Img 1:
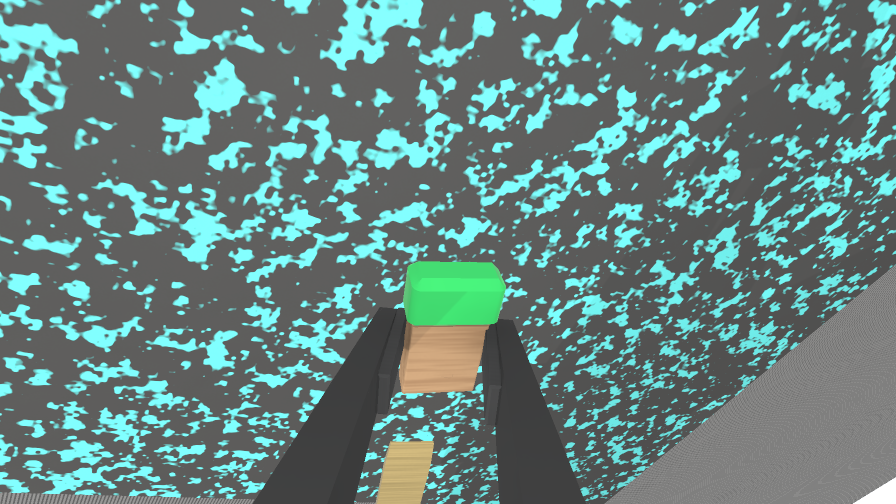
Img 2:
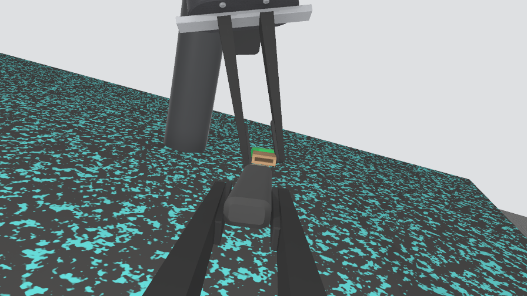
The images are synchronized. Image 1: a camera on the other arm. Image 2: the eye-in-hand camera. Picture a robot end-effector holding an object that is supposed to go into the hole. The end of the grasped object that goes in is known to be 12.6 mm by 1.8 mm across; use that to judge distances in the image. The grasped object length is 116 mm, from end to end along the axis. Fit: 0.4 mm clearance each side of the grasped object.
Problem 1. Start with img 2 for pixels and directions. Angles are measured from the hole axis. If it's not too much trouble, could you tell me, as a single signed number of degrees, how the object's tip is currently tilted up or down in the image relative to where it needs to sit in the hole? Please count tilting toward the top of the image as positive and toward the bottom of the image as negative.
-2°

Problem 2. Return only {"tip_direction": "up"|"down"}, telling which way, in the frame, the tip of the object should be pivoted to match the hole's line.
{"tip_direction": "up"}

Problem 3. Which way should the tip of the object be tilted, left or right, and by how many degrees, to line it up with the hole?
Left, 2 degrees

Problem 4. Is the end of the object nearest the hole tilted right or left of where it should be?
right

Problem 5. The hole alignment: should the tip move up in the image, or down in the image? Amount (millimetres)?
Down, 0.3 mm
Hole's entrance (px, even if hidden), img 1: (435, 381)
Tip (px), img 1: (412, 442)
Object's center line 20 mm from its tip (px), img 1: (401, 490)
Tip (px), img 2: (259, 165)
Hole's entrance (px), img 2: (263, 160)
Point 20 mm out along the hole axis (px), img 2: (264, 165)
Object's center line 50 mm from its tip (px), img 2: (256, 178)
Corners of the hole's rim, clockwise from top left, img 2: (255, 157), (273, 159), (272, 163), (254, 160)
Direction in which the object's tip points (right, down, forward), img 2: [0.03, -0.07, 1.00]
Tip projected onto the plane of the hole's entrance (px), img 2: (259, 159)
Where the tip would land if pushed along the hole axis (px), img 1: (423, 381)
